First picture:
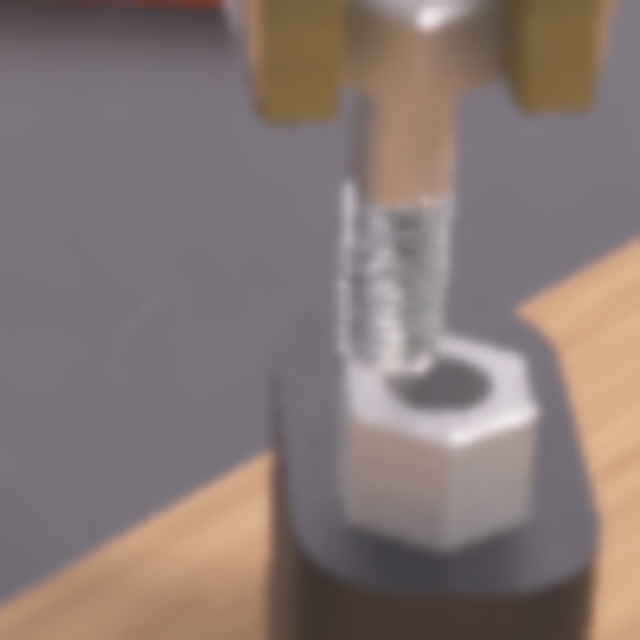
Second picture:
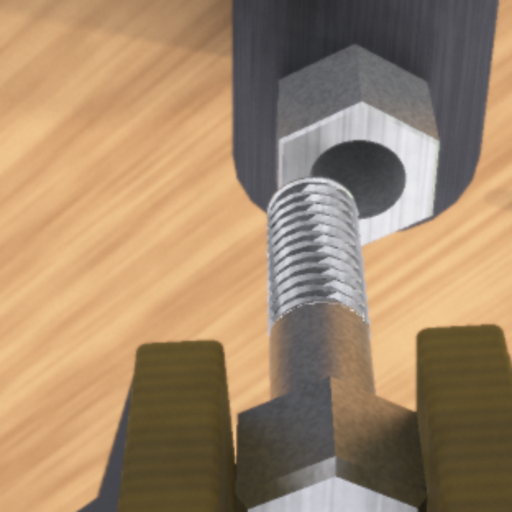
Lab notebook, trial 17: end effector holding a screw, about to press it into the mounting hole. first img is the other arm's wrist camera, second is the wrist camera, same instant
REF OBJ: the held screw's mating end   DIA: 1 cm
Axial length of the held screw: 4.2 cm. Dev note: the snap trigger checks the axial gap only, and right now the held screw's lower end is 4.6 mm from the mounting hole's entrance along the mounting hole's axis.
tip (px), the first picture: (388, 347)
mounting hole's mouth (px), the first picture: (439, 383)
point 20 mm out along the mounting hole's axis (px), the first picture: (449, 204)
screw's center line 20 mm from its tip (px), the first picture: (400, 170)
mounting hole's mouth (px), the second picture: (357, 180)
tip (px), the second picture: (312, 210)
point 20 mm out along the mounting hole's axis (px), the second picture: (370, 301)
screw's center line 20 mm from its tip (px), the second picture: (319, 346)
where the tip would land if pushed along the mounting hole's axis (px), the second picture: (310, 184)
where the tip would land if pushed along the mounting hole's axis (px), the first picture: (386, 387)
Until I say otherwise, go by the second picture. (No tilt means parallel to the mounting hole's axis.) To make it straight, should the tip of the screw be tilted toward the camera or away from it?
The tip should be tilted 2.7° away from the camera.
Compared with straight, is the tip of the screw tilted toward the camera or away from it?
The tip is tilted 2.7° toward the camera.
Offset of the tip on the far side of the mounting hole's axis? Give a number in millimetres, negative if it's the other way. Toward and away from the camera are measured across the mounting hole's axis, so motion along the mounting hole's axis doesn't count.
0
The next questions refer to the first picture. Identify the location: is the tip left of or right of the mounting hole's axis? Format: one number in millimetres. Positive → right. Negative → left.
-5
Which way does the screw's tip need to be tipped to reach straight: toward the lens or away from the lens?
Toward the lens, by 2.6°.
